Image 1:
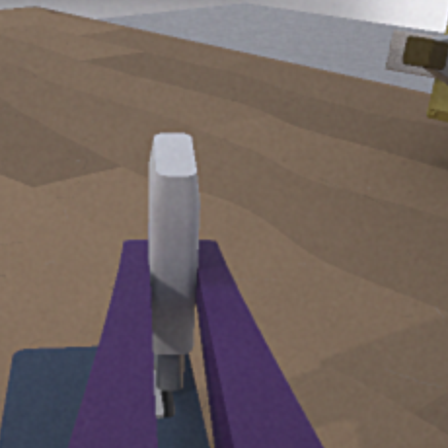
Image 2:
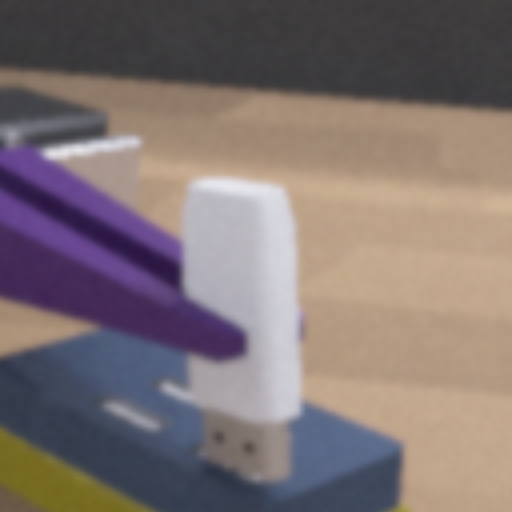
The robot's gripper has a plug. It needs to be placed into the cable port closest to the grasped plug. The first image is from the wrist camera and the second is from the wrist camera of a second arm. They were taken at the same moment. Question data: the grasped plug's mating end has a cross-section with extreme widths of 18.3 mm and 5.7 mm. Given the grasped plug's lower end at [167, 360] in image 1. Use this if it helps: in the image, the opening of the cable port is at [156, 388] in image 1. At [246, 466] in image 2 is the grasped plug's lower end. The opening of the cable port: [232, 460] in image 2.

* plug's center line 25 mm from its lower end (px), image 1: [170, 264]
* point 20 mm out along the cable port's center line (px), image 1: [157, 304]
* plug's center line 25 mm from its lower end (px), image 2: [241, 329]
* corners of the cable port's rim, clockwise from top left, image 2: [184, 447], [209, 438], [282, 474], [258, 484]
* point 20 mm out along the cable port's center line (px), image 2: [237, 357]
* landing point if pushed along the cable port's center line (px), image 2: [246, 477]
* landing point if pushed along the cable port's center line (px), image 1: [167, 369]
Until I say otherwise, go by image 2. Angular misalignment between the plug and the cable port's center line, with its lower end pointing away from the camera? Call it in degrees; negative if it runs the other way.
-5
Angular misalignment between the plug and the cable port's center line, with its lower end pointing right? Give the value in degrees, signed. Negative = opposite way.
5
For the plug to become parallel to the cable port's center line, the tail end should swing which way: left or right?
right
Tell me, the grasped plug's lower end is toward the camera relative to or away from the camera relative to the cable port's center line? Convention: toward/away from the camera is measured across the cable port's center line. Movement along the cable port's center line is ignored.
toward
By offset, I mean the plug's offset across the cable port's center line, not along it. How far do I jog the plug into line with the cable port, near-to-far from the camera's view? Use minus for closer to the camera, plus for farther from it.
+7 mm
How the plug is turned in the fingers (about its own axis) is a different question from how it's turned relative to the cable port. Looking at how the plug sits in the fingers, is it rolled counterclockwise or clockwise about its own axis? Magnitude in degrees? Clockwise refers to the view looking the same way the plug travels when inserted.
0 degrees
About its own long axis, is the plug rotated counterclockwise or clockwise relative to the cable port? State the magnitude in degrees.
clockwise, 4 degrees
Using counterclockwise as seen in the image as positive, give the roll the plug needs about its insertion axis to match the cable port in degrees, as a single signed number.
4
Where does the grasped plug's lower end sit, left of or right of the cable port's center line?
right
